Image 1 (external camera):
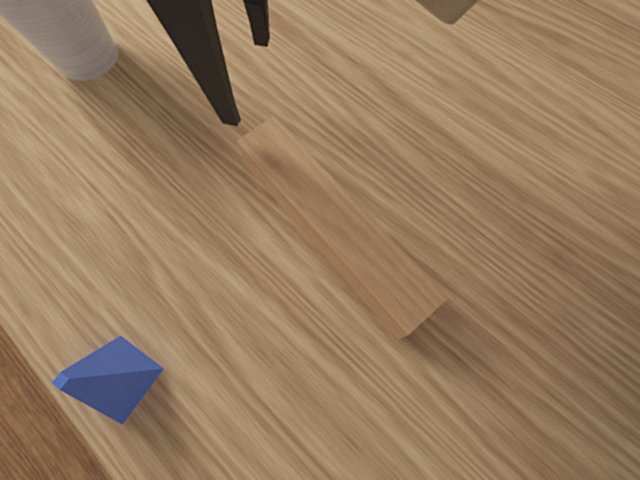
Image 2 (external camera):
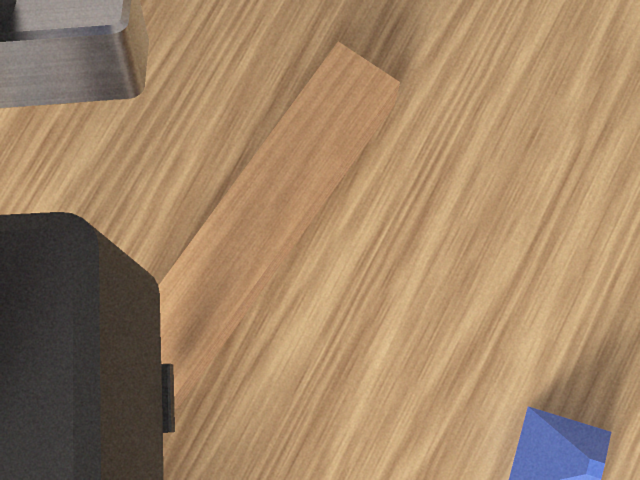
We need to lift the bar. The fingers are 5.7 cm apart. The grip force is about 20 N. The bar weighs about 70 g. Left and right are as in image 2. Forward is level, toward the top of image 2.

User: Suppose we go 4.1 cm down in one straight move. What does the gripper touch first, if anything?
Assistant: The bar
